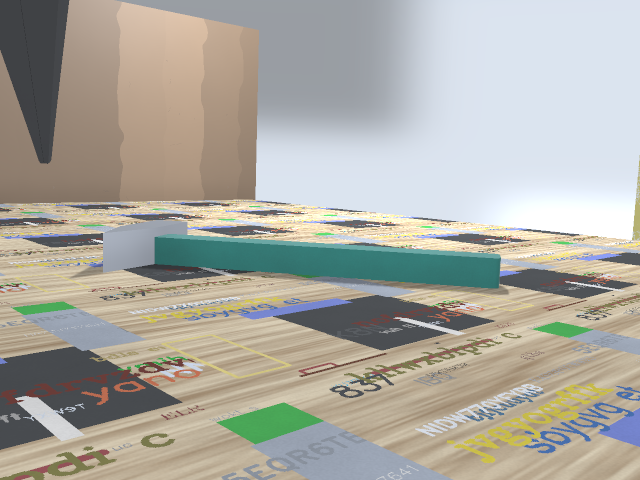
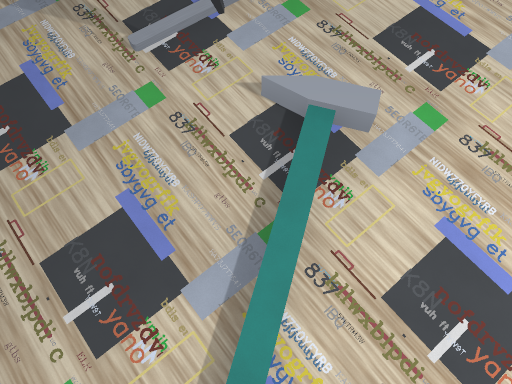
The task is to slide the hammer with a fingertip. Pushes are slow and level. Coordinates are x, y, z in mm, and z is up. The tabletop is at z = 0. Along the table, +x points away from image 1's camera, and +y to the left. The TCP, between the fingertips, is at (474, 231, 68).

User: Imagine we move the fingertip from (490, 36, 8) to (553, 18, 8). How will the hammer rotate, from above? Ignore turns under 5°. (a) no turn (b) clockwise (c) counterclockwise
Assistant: c
